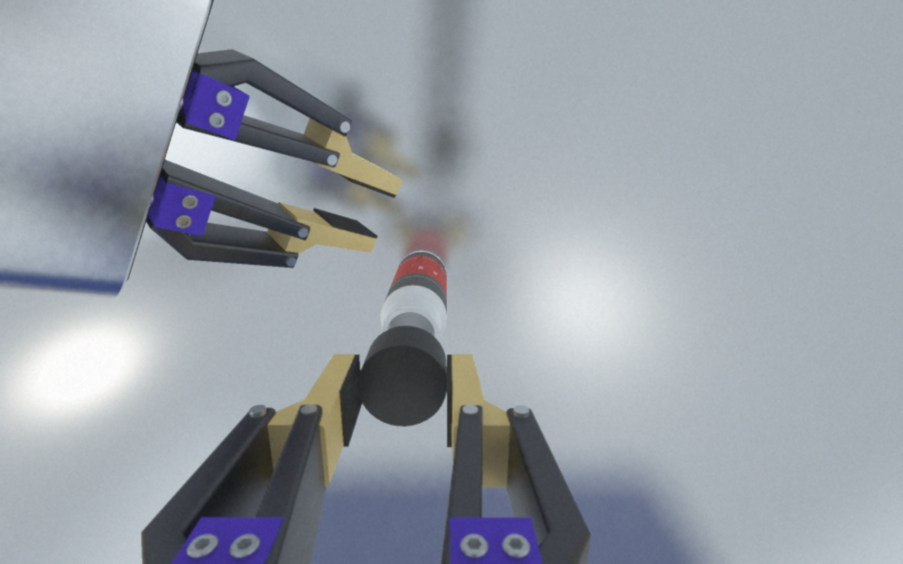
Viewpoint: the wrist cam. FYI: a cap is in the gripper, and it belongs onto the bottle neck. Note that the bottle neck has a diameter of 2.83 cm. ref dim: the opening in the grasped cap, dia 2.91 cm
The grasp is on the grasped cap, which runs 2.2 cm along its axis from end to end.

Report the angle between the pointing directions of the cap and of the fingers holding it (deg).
3

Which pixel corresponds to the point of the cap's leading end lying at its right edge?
(445, 369)

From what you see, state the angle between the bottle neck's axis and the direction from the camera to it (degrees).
23

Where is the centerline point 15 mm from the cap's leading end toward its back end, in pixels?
(403, 378)

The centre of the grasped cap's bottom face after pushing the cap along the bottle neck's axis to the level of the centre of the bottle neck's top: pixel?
(410, 339)

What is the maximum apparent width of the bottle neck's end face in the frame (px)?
57

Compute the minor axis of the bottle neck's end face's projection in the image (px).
52

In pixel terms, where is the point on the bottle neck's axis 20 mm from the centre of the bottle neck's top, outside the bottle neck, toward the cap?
(407, 353)

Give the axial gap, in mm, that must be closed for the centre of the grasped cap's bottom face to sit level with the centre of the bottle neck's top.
24.7 mm

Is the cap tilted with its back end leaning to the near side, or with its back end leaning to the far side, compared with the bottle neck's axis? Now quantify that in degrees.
2 deg to the near side

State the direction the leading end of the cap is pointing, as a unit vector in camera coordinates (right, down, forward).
[-0.01, -0.26, 0.97]

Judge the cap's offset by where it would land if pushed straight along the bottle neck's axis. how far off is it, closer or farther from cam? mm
farther, 2.3 mm

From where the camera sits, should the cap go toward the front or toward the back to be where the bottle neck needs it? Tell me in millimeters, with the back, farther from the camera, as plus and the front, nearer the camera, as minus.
-2.3 mm

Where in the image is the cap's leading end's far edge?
(400, 398)

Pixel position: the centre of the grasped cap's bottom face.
(406, 362)
